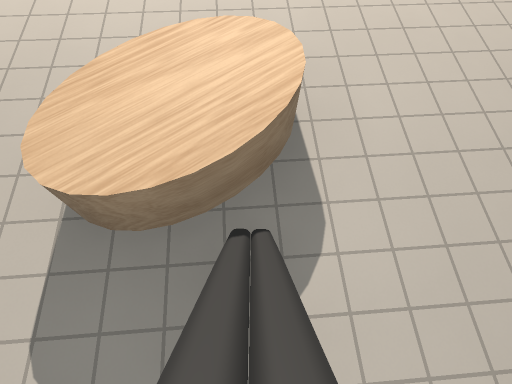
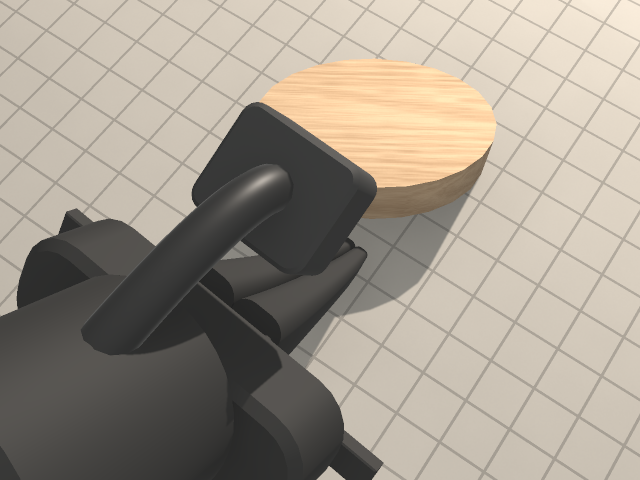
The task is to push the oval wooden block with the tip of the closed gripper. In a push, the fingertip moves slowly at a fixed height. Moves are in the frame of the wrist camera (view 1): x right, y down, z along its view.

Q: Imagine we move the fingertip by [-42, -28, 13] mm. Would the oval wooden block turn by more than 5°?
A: Yes.

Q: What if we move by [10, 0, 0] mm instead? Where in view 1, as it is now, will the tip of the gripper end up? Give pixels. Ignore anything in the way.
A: [279, 244]

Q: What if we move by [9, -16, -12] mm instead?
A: [281, 198]
